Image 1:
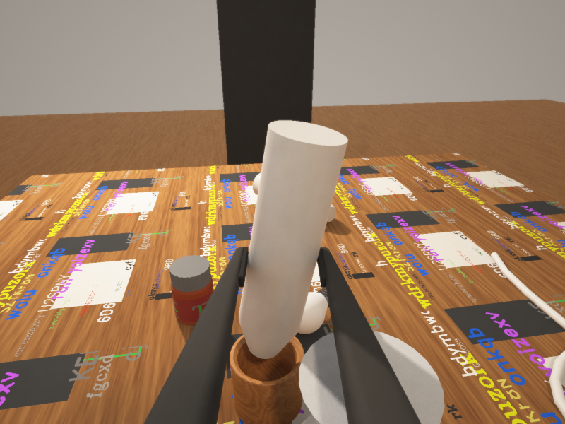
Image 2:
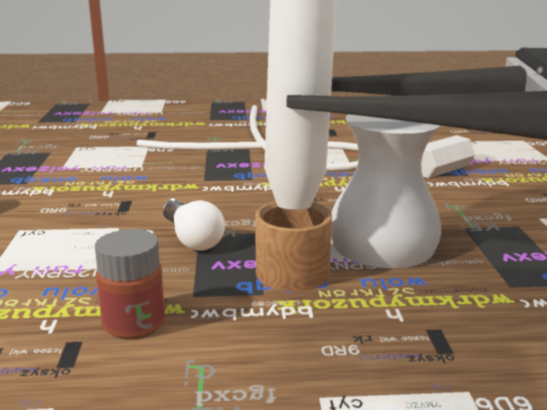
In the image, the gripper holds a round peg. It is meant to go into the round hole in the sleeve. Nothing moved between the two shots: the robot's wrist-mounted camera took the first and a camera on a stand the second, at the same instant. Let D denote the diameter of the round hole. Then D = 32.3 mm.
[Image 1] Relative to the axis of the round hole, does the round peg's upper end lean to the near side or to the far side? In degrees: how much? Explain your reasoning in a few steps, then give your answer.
Leading end at (263, 345)
50 mm back along its center line: (279, 270)
If it were straight, that would be at (261, 267)
The difference has a component of 1.7 px to the near side
At about 1.22 px/mm, that's 1.7 / 1.22 = 1.4 mm
Its upper end leans asin(1.4 / 50) = 2° that way, so its leading end points to the far side
Answer: near side, 2 deg
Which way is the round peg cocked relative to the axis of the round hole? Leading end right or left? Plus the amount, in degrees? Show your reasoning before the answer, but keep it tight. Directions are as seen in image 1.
Leading end at (263, 345)
50 mm back along its center line: (279, 270)
If it were straight, that would be at (261, 267)
The difference has a component of 18.0 px right
At about 2.11 px/mm, that's 18.0 / 2.11 = 8.5 mm
Its upper end leans asin(8.5 / 50) = 10° that way, so its leading end points left
Answer: left, 10 deg
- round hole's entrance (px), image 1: (267, 353)
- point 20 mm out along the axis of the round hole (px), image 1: (266, 324)
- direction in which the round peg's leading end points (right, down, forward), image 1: [-0.17, 0.88, 0.45]
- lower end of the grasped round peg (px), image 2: (293, 205)
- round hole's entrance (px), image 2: (293, 213)
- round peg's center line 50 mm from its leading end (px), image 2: (298, 108)
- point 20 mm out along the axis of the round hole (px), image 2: (294, 178)
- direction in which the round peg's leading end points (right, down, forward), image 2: [-0.04, 0.97, 0.23]
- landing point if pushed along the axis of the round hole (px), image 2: (293, 215)
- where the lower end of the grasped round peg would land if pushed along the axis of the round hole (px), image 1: (264, 353)
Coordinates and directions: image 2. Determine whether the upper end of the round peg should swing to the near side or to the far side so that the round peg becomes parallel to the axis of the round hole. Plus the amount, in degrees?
near side, 10 deg
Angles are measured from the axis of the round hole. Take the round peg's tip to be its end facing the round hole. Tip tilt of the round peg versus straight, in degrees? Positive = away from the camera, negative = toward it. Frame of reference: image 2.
-10°
